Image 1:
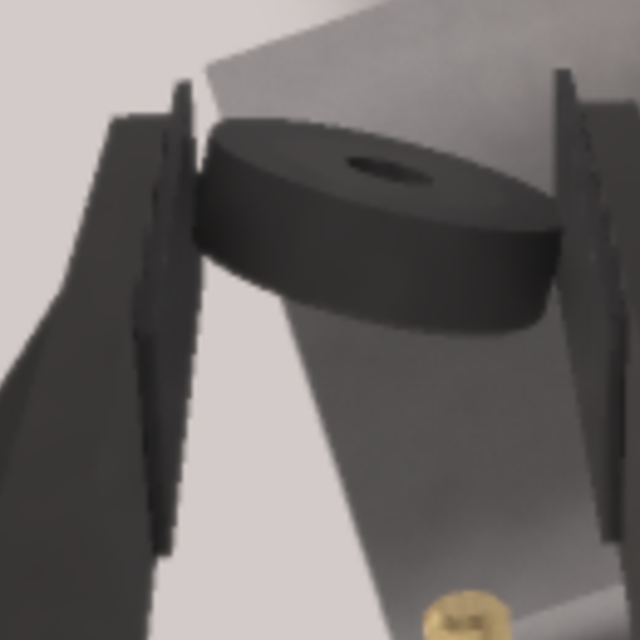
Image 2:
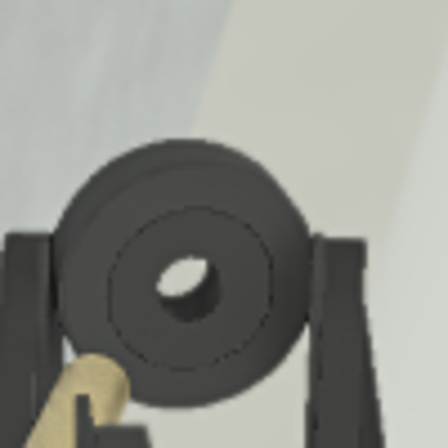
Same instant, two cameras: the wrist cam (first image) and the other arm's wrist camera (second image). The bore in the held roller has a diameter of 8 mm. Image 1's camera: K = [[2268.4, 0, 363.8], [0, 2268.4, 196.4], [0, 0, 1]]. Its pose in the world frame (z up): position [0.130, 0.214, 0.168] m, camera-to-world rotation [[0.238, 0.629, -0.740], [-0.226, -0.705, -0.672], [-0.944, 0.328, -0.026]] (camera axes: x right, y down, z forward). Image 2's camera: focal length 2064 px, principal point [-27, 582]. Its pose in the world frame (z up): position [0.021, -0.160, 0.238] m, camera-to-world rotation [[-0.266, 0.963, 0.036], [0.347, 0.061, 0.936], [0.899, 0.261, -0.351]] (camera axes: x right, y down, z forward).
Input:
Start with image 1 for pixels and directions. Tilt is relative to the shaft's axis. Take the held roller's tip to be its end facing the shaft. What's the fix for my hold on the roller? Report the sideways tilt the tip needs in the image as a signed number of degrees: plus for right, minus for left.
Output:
19°

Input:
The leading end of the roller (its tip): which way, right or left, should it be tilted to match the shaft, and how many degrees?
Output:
Right, 19°
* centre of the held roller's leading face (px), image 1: [364, 275]
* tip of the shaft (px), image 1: [465, 604]
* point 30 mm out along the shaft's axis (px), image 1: [434, 280]
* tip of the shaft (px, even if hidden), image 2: [95, 385]
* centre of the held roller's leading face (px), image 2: [190, 290]
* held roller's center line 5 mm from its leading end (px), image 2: [182, 276]
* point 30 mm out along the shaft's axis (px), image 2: [139, 287]
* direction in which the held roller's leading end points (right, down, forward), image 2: [0.11, 0.47, -0.88]
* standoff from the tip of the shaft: 31 mm
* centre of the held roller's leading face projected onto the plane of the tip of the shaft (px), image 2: [151, 392]
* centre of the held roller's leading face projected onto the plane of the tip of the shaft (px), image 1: [398, 612]
